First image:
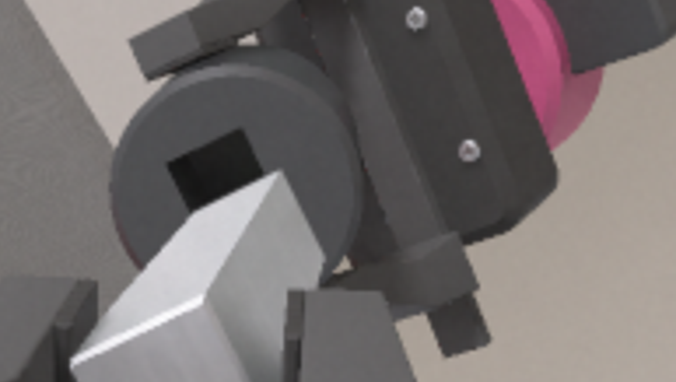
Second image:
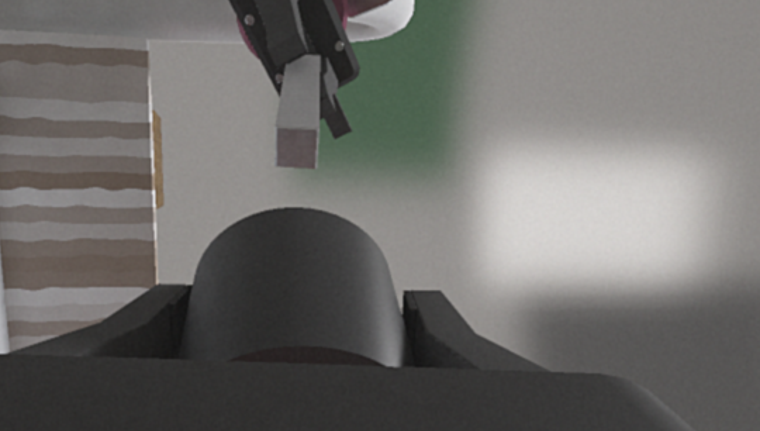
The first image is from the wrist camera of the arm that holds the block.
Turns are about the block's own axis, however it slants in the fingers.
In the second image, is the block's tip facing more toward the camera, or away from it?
toward

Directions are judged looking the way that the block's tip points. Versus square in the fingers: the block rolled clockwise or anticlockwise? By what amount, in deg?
29° anticlockwise
